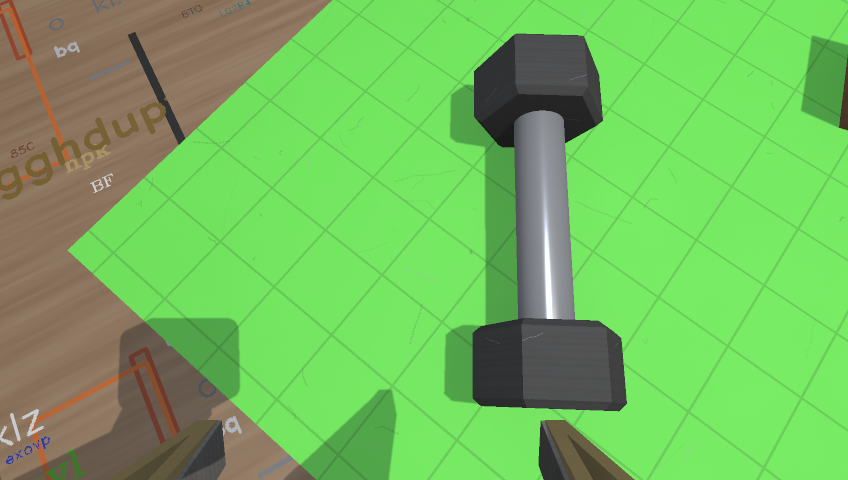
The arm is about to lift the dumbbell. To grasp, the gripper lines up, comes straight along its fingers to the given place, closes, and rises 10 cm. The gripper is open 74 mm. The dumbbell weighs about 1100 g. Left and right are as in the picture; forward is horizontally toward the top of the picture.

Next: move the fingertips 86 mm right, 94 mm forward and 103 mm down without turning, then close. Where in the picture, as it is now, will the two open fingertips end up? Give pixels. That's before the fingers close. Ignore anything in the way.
(505, 220) and (657, 220)

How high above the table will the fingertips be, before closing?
15 mm

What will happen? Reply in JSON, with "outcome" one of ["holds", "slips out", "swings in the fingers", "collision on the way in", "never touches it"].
{"outcome": "holds"}

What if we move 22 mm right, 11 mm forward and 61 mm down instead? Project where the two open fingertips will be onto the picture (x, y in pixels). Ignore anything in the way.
(354, 398) and (562, 398)

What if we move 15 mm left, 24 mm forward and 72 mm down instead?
(263, 362) and (454, 362)

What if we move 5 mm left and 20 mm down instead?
(233, 437) and (504, 437)

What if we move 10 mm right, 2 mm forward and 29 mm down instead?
(296, 426) and (551, 426)

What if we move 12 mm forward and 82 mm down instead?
(305, 394) and (492, 394)

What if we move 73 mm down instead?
(297, 428) and (496, 428)

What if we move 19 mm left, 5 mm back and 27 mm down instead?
(192, 456) and (454, 456)

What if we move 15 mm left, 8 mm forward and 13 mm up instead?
(138, 407) and (481, 407)
